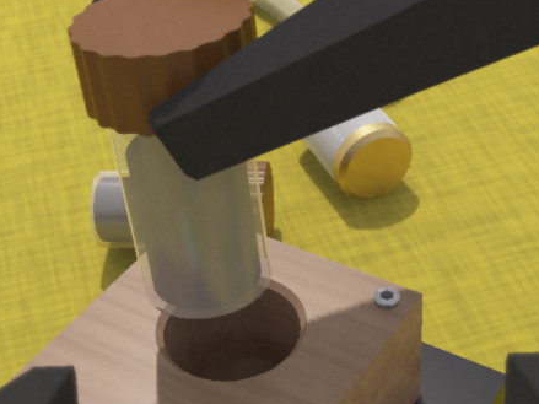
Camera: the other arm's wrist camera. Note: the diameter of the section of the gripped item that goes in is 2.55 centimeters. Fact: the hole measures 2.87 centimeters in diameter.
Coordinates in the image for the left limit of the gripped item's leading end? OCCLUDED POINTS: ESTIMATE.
[151, 292]

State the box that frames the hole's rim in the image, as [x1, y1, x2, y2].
[162, 278, 299, 375]

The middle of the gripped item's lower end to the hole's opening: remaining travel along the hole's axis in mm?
12.2 mm

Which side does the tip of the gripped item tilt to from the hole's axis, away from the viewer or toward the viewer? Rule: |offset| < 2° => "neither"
toward

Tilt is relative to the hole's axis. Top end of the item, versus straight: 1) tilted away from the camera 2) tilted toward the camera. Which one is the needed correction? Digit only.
2

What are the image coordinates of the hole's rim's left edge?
[162, 335]

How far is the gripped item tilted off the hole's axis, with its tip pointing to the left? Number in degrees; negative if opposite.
-1

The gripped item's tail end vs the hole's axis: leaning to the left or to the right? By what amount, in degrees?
left, 1°

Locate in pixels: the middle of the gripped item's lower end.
[208, 282]

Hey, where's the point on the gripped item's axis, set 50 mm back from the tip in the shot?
[167, 53]

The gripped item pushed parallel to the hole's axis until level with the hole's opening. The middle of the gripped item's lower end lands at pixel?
[215, 325]

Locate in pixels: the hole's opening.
[231, 325]
